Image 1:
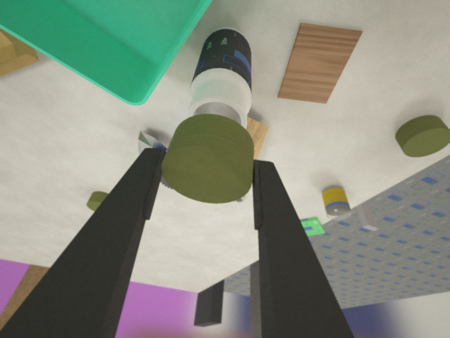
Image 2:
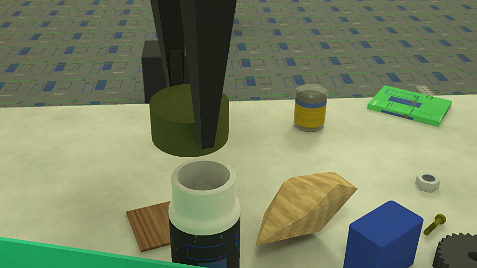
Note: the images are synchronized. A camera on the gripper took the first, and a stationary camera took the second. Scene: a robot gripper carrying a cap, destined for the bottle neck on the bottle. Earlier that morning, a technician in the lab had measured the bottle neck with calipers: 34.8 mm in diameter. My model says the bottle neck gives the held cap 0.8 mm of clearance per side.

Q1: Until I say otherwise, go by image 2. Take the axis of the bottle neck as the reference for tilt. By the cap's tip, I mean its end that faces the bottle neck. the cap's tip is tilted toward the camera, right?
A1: no

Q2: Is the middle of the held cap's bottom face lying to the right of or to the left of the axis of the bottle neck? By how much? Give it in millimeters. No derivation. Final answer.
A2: 6.2 mm left

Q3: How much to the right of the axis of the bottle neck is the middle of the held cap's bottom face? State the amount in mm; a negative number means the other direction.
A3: -6.2

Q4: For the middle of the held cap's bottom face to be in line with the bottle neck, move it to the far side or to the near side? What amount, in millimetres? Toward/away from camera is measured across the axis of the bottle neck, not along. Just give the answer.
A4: 1.4 mm to the far side

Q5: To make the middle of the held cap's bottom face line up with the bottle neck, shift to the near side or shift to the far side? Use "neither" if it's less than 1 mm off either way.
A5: far side
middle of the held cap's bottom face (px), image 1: (213, 147)
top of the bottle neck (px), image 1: (216, 123)
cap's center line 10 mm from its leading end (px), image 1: (210, 162)
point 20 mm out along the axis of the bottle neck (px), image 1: (212, 148)
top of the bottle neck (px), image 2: (203, 174)
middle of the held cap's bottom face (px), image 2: (190, 135)
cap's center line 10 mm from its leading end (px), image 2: (189, 118)
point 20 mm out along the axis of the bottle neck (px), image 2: (202, 143)
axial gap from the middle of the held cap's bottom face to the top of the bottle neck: 25.5 mm
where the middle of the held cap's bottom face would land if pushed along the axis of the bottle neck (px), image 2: (192, 176)
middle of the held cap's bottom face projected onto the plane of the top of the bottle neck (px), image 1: (218, 114)
